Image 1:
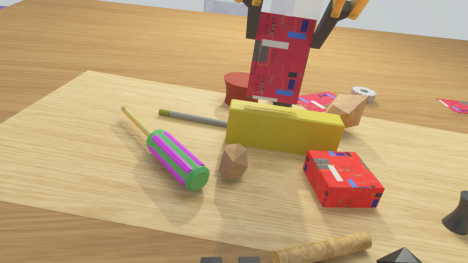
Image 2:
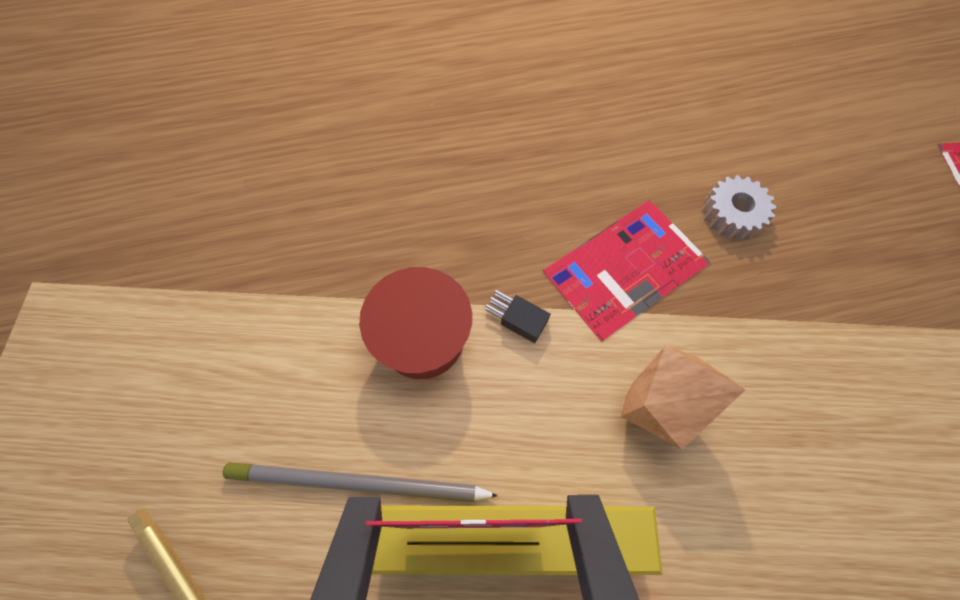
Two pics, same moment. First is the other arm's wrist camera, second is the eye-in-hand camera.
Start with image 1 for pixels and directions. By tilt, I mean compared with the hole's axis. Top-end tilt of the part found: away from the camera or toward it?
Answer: The top end is tilted 3° away from the camera.

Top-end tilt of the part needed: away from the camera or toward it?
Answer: The top end needs tilting 3° toward the camera.

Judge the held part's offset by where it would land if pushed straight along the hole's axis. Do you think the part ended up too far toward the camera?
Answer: No

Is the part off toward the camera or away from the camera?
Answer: away from the camera
